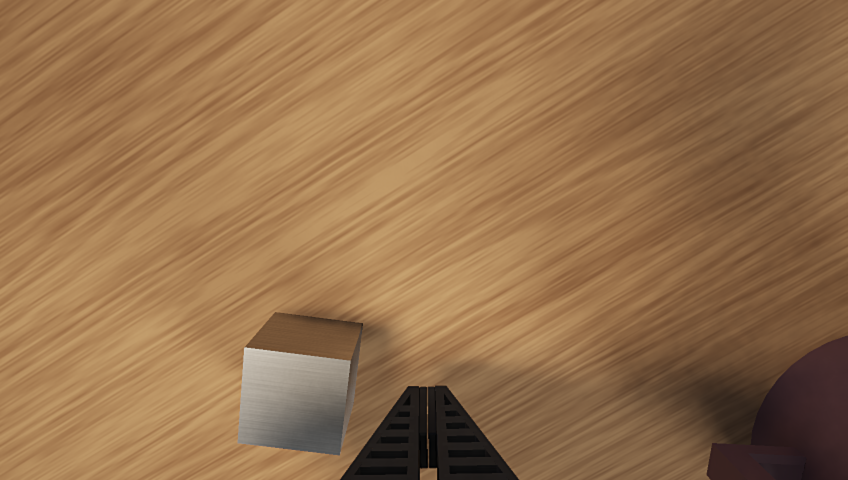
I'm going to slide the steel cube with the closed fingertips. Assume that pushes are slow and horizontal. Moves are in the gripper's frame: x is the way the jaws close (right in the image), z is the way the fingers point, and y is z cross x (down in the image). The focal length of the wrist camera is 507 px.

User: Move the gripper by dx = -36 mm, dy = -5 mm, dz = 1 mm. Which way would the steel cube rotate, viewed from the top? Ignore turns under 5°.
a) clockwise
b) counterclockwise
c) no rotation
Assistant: c
